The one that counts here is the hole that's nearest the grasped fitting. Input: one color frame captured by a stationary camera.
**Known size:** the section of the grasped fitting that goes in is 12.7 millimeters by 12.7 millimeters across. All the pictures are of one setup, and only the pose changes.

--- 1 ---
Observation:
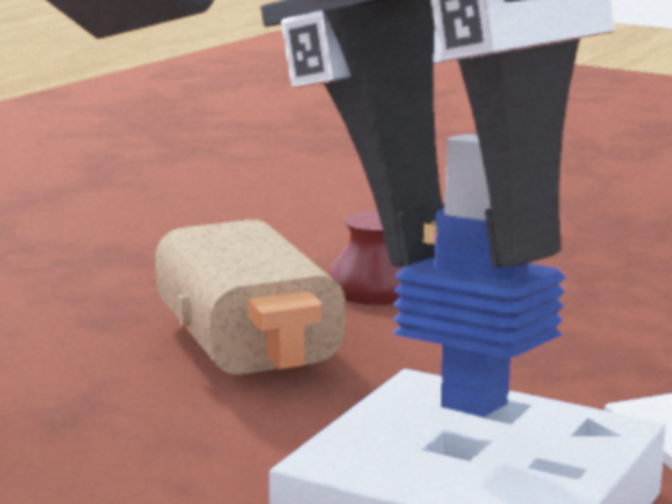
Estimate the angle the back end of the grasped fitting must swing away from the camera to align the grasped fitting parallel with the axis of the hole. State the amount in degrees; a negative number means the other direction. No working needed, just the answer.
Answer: -6
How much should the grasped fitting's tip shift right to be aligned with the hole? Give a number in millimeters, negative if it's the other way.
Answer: -4.0
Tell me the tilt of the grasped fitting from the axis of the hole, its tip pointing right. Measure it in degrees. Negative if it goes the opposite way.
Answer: 0
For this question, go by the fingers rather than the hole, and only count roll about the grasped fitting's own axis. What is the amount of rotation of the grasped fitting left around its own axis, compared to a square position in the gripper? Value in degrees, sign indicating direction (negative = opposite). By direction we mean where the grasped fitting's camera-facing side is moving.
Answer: -17
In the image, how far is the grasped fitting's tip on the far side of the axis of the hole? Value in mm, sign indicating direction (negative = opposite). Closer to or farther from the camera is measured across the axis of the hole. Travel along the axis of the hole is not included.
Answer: -1.9
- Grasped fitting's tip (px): [474, 406]
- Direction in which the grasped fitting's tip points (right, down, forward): [-0.01, 0.95, 0.32]

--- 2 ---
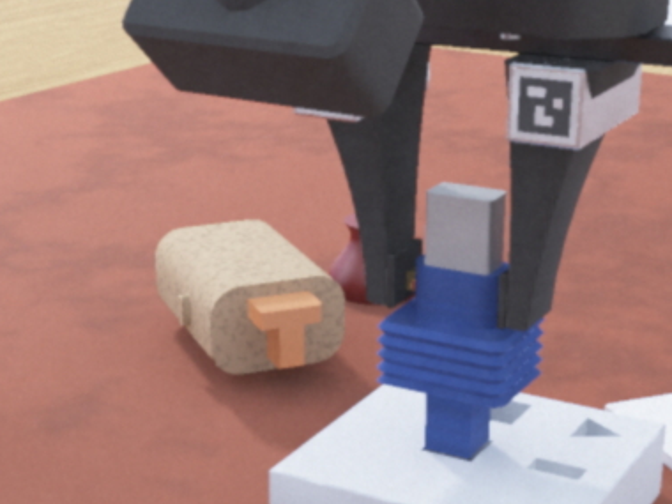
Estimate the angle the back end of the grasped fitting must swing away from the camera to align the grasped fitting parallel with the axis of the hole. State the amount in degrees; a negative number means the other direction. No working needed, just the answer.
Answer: 0
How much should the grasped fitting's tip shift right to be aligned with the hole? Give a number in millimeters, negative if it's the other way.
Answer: 0.0
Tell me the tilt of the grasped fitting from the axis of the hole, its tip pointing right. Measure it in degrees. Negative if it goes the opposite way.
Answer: 0
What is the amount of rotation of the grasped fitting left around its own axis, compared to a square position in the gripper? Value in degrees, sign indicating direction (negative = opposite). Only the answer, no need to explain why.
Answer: 0
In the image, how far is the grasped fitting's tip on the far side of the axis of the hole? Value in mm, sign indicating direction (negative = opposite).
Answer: 0.0
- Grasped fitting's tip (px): [456, 444]
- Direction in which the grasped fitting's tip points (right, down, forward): [0.01, 0.91, 0.41]
